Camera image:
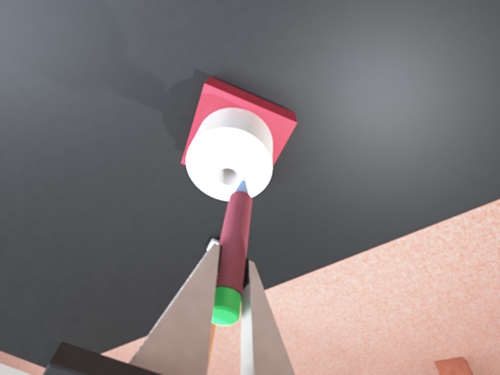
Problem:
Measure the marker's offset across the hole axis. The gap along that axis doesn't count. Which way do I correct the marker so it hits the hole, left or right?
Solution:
left
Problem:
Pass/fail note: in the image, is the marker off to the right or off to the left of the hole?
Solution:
Off to the right
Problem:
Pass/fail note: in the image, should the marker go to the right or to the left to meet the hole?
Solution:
To the left
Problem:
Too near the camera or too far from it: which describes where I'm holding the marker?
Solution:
Too near the camera.
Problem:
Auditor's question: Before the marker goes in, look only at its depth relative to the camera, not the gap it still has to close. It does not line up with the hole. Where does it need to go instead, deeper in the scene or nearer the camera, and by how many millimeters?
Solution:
Deeper in the scene, 6.8 mm
